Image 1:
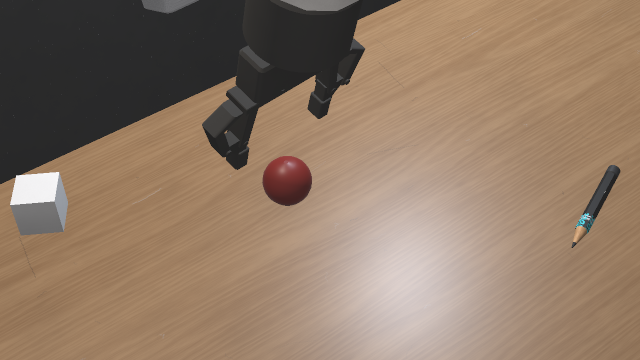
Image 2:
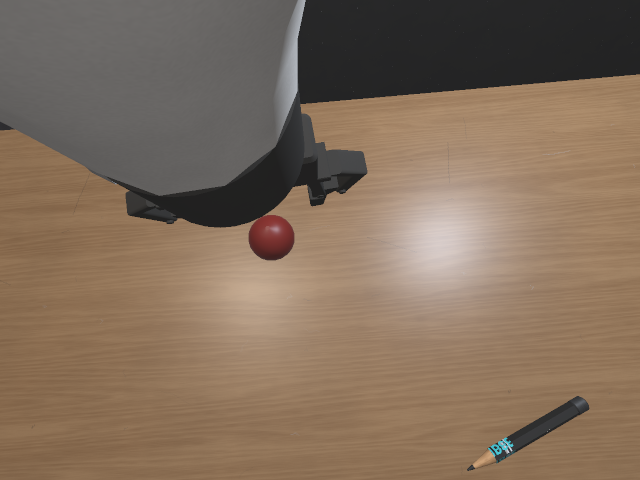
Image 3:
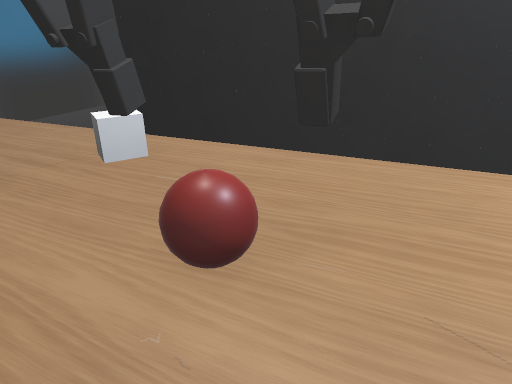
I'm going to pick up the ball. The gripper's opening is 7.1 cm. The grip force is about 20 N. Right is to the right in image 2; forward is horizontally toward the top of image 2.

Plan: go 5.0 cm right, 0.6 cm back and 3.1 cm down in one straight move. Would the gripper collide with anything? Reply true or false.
true
